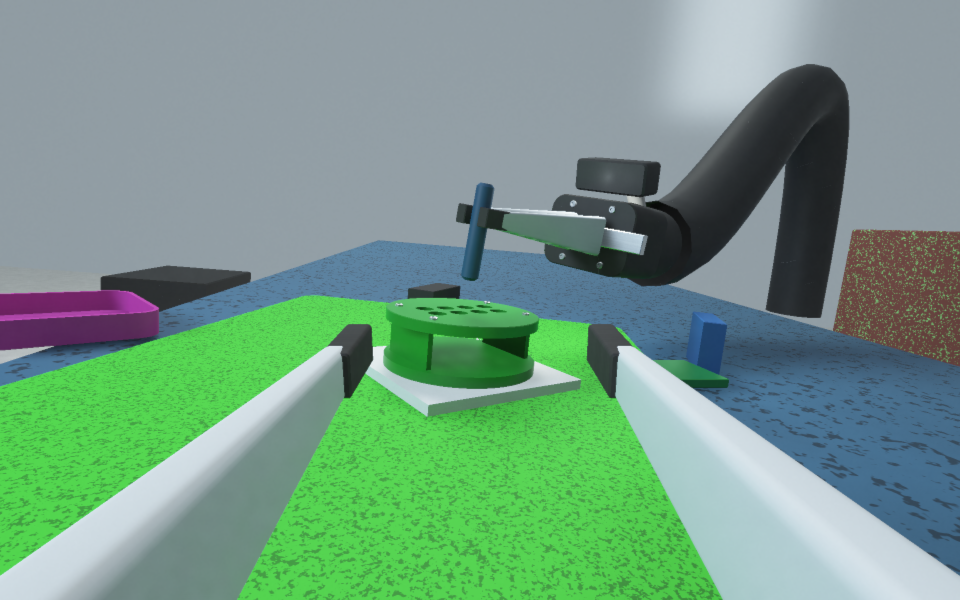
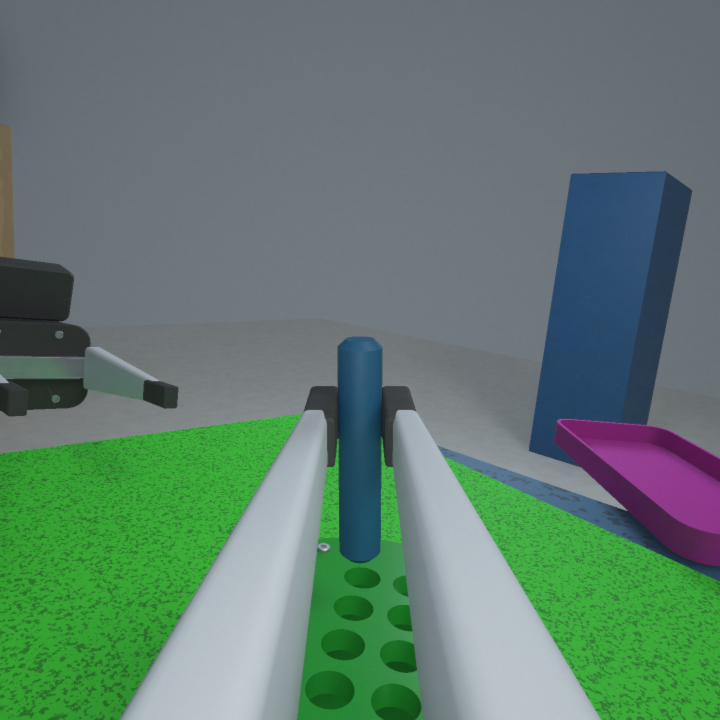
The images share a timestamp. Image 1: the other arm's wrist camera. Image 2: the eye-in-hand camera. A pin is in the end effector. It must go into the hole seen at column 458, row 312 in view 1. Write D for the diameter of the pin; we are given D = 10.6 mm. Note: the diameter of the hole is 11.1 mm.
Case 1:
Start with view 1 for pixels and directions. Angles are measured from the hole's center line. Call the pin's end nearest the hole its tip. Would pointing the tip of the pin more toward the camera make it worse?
No
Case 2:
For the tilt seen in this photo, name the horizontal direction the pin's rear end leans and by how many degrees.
Right, 5°
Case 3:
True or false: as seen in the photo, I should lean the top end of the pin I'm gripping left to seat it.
True
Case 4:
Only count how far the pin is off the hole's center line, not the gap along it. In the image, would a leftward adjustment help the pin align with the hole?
Yes
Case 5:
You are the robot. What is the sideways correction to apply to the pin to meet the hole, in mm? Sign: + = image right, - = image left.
-4 mm
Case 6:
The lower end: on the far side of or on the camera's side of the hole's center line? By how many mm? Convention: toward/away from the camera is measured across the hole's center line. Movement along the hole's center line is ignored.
Far side, 4 mm
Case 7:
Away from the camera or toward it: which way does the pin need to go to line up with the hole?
toward
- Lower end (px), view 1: (469, 279)
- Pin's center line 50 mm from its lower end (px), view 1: (484, 195)
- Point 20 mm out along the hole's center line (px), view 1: (461, 279)
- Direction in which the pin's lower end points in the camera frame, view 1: [-0.18, 0.97, 0.18]
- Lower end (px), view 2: (359, 555)
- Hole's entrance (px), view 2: (353, 607)
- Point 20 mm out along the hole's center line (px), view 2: (359, 541)
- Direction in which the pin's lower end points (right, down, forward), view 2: [0.00, 0.97, 0.23]
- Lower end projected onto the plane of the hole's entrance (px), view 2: (353, 622)
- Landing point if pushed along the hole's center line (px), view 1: (466, 311)
